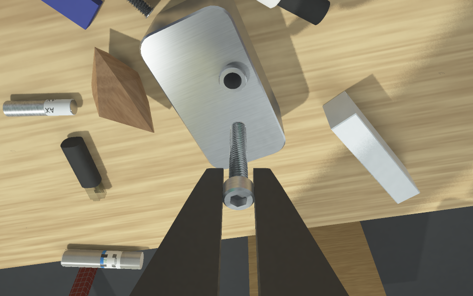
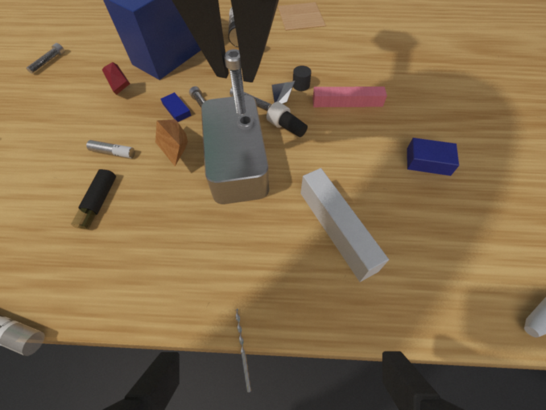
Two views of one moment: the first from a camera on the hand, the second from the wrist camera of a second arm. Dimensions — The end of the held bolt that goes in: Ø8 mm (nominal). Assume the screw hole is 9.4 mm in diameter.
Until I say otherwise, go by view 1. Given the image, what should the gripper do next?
Shift the held bolt 2.9 mm left and 13.6 mm toward the camera. Then push it straight in.
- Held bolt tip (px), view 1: x=238, y=127
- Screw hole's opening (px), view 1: x=232, y=81
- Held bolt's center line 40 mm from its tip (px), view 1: x=238, y=184
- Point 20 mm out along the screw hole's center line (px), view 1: x=232, y=100
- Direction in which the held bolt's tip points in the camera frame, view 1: [0.00, -0.62, 0.79]
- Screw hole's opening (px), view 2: x=245, y=120
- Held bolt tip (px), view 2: x=241, y=111
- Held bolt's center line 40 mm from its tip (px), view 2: x=235, y=65
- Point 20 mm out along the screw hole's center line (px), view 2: x=243, y=101
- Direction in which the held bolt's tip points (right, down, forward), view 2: [0.01, 0.51, 0.86]
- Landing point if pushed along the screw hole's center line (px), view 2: x=243, y=132
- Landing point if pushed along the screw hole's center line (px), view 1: x=237, y=103
